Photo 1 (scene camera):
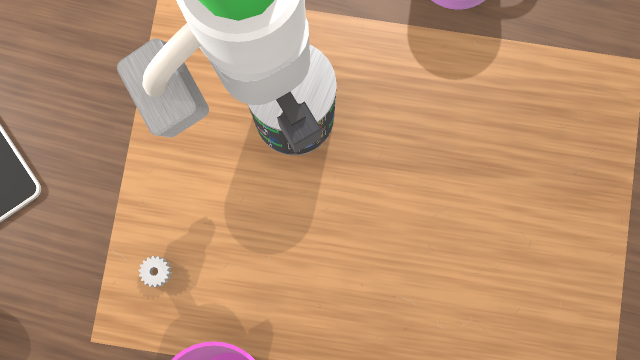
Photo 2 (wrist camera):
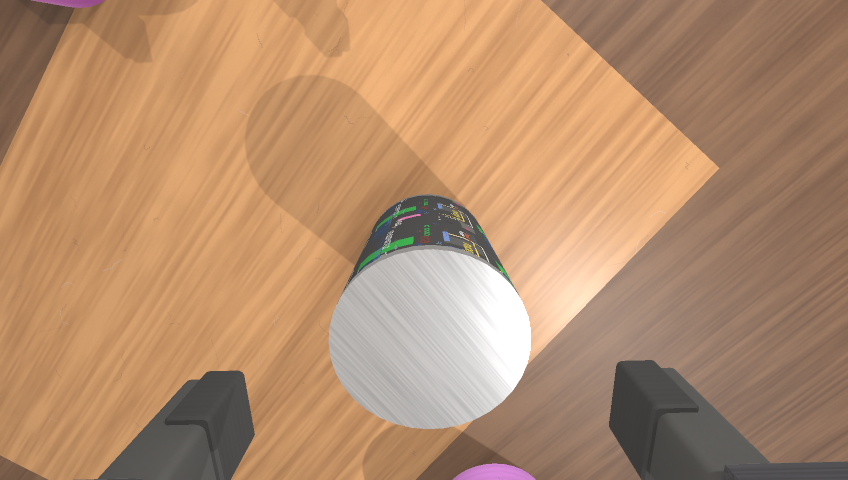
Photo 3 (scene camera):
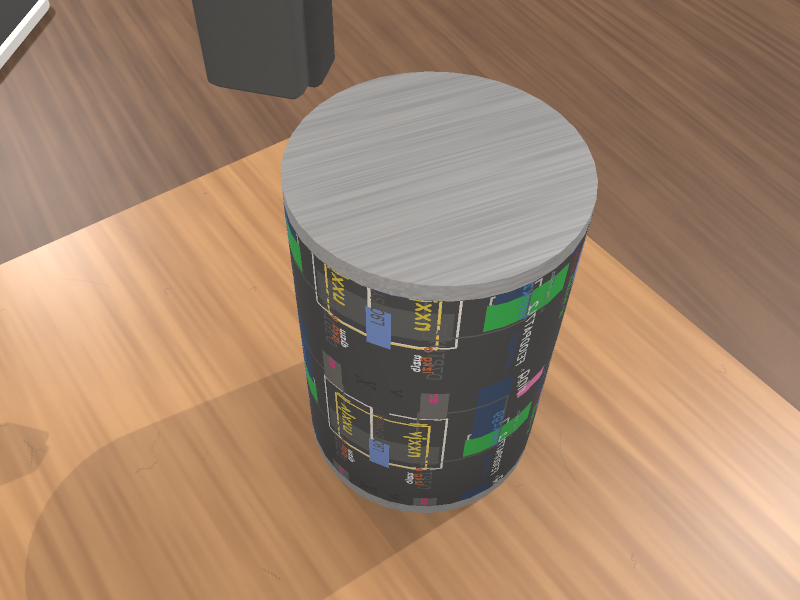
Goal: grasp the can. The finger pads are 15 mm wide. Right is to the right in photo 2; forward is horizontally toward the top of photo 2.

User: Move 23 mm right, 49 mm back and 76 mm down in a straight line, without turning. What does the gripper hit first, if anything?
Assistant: The can
